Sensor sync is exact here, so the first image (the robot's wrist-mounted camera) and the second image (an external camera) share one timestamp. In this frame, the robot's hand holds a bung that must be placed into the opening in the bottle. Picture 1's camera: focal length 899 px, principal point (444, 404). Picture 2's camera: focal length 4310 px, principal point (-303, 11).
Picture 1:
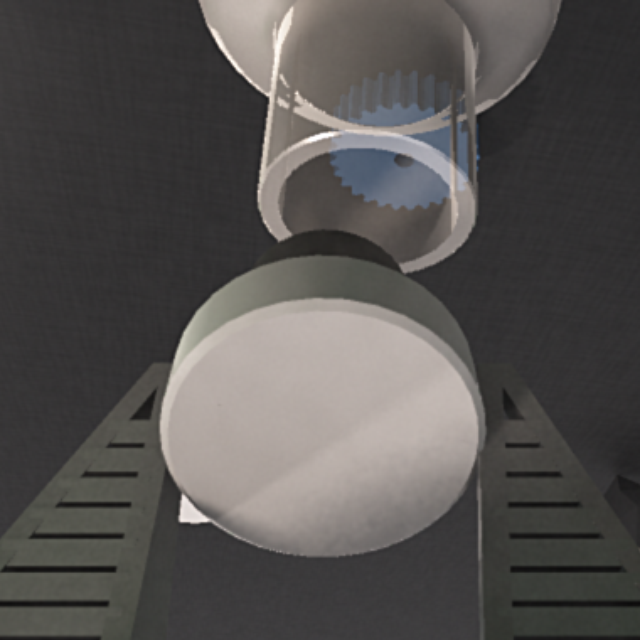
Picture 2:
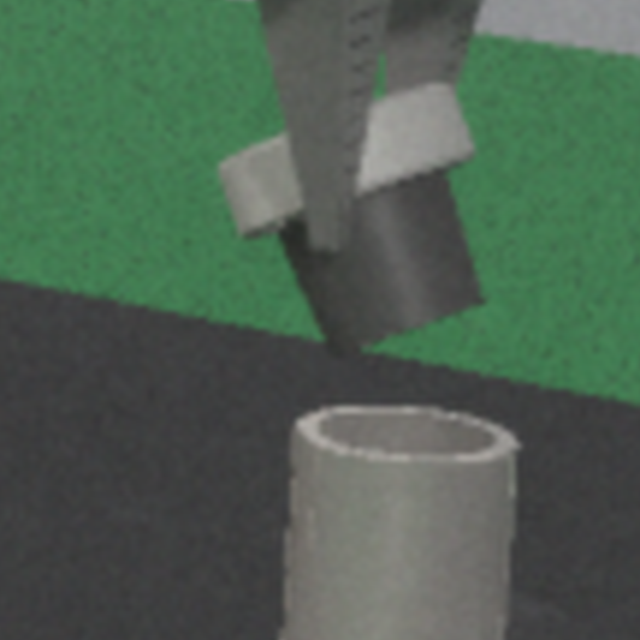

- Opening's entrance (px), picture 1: (368, 212)
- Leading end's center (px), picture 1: (328, 307)
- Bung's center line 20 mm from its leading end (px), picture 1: (327, 381)
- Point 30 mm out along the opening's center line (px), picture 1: (360, 377)
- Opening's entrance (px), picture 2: (406, 433)
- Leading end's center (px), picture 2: (408, 330)
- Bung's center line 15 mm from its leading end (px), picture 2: (374, 238)
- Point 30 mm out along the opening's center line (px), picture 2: (418, 243)
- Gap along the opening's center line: 17 mm
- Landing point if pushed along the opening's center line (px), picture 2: (401, 441)
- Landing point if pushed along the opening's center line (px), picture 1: (334, 215)
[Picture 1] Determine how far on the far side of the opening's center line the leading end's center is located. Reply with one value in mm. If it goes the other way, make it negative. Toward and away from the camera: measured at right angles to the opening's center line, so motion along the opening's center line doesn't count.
+2
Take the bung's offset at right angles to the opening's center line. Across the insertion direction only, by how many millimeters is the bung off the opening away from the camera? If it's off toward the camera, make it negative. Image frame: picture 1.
+2 mm
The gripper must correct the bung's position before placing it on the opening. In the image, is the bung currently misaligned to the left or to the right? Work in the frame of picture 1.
To the left
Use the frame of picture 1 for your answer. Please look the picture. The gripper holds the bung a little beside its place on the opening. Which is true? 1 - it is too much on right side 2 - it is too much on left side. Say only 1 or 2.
2
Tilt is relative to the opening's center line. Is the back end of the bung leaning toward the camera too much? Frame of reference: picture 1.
Yes
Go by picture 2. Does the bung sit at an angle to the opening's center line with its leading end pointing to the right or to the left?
Right
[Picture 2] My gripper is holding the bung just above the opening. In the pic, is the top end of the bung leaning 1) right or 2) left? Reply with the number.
2
